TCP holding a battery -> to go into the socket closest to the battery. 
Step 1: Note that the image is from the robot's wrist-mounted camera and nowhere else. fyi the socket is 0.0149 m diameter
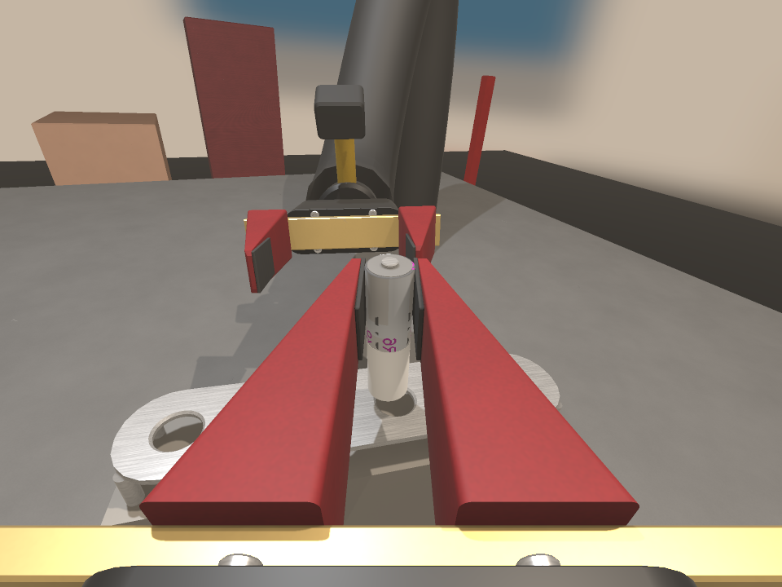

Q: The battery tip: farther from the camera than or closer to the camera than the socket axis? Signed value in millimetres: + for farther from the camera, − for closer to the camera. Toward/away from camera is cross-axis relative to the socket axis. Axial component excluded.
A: -2.4

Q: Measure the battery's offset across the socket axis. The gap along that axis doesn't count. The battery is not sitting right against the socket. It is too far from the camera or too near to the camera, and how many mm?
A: Too near to the camera, by 2.4 mm.

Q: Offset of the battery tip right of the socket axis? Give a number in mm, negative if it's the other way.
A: -3.2

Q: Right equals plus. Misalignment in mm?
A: -3.2 mm

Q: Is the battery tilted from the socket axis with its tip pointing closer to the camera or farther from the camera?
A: farther

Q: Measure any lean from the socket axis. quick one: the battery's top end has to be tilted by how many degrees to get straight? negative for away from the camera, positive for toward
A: -3.1°

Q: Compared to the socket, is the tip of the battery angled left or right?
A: Right.

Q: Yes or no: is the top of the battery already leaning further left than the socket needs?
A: yes
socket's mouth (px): (395, 399)
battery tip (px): (387, 386)
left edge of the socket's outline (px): (375, 397)
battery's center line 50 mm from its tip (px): (389, 264)
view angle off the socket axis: 43.1°
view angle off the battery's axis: 41.9°
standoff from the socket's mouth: 8.7 mm
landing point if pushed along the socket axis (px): (386, 403)
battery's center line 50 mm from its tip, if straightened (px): (399, 261)
